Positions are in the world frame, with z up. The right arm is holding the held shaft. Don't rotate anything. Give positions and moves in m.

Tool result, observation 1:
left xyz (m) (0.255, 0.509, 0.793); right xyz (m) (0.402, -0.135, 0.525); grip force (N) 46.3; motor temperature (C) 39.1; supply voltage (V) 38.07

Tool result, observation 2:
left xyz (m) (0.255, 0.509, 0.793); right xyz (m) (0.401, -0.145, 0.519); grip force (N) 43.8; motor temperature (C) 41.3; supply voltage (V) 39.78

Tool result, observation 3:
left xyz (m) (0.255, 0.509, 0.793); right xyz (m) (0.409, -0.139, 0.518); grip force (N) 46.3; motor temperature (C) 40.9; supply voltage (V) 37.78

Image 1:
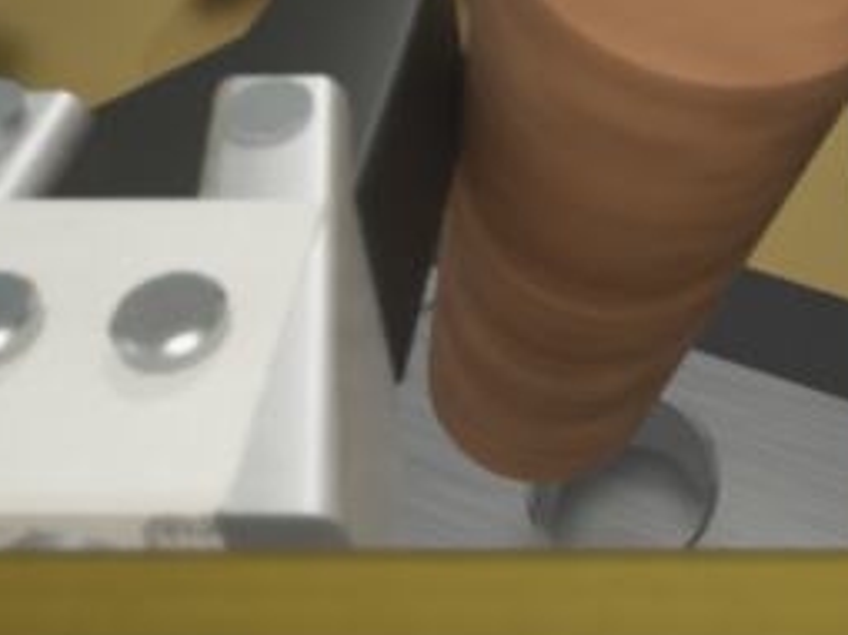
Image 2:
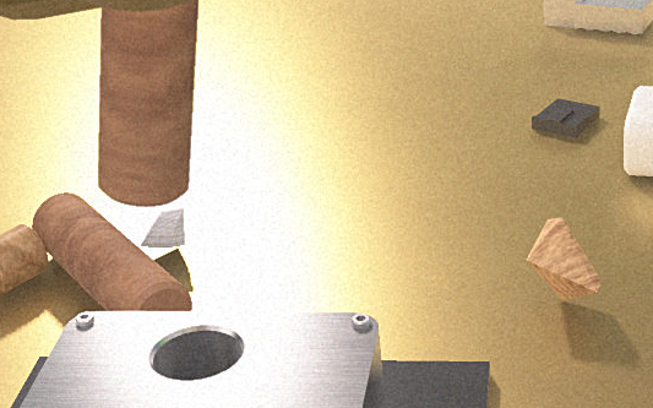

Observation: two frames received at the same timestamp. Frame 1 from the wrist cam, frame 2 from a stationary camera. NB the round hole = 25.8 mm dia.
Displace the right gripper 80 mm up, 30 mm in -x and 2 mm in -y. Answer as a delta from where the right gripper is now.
(-0.030, -0.002, 0.080)

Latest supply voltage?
37.78 V

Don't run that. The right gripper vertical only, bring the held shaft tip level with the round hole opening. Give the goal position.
(0.409, -0.139, 0.464)
